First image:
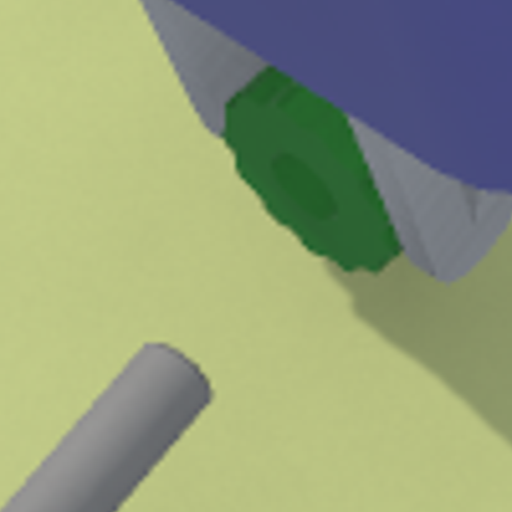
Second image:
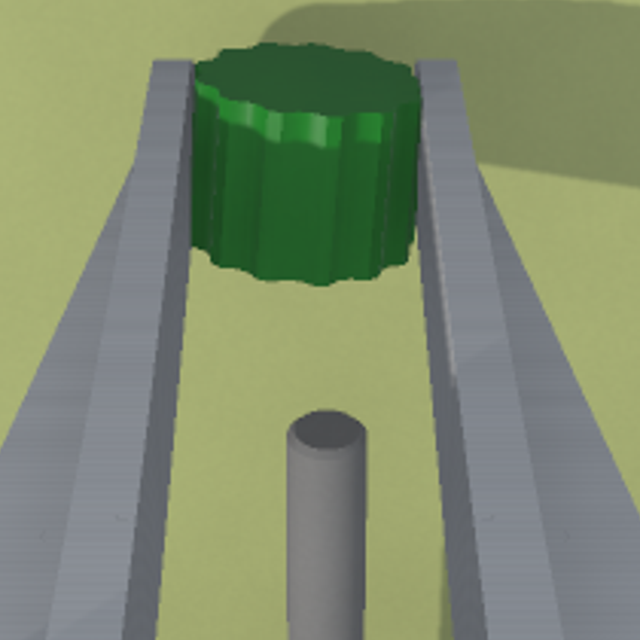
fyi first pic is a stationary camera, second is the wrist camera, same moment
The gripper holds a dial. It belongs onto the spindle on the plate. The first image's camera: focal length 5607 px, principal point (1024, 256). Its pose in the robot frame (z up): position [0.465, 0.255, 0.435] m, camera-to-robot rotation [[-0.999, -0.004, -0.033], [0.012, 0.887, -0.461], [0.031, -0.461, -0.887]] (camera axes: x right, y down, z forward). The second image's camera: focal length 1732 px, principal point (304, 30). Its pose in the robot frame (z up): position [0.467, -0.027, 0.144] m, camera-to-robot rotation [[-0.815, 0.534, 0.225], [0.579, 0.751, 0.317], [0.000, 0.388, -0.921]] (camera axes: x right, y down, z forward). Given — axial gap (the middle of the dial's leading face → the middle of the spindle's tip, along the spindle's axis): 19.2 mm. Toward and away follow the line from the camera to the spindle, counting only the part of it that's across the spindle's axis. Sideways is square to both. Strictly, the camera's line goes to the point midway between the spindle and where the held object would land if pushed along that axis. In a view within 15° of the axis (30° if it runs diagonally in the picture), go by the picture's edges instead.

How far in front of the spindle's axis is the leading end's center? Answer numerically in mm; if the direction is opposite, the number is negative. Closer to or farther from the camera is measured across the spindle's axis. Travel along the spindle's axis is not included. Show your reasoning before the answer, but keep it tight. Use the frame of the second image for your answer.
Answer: The second image: leading end at (299, 236), spindle at (327, 429)
The first image: leading end at (304, 186), spindle at (182, 366)
Let g be the gap along the axis, d the offset away from the second image's camera, and s the offset to the right in the second image
s ≈ -2.4 mm
In the second image it looks 15.7 mm out along the axis: 0.81 g + 0.59 d + 0.01 s = 15.7
In the first image it looks 18.1 mm out along the axis: 0.96 g - 0.27 d + 0.11 s = 18.1
Solving: g = 19.2 mm, d = 0.3 mm
=> -0.3
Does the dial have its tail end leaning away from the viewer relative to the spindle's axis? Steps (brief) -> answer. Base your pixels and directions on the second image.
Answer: If it were straight, the dial would be seen about 60° from end-on
It's seen about 67° from end-on
Its tail end leans 67 - 60 = 7° away from the viewer, so its leading end points toward the viewer
=> Yes
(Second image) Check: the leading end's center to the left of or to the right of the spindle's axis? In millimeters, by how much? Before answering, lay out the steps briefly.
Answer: Leading end at (299, 236), spindle at (327, 429)
Gap along the axis ≈ 19.2 mm
Pushed straight on, it lands at (299, 427)
Its miss has a component of 27.5 px to the left
Scale that way ≈ 11.35 px/mm
Offset = 27.5 / 11.35 = 2.4 mm
=> Left, 2.4 mm
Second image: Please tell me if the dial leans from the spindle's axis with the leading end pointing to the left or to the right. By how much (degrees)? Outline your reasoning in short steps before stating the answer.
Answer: Leading end at (299, 236)
10 mm back along its center line: (307, 124)
If it were straight, that would be at (299, 129)
The difference has a component of 8.6 px to the right
At about 12.21 px/mm, that's 8.6 / 12.21 = 0.7 mm
Its tail end leans asin(0.7 / 10) = 4° that way, so its leading end points to the left
=> Left, 4°
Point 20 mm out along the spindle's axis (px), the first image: (332, 193)
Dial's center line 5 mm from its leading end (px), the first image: (344, 149)
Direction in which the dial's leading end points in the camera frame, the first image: [-0.62, 0.63, -0.47]
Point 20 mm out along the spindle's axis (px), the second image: (328, 230)
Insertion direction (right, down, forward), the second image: [0.00, 0.92, 0.39]
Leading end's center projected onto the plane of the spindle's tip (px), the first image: (160, 352)
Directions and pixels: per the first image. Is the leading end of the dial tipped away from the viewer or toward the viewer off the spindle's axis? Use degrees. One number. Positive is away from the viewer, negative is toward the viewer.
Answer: -4
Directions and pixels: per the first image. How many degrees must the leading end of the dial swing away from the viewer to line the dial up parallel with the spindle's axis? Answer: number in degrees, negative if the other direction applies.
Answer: 4
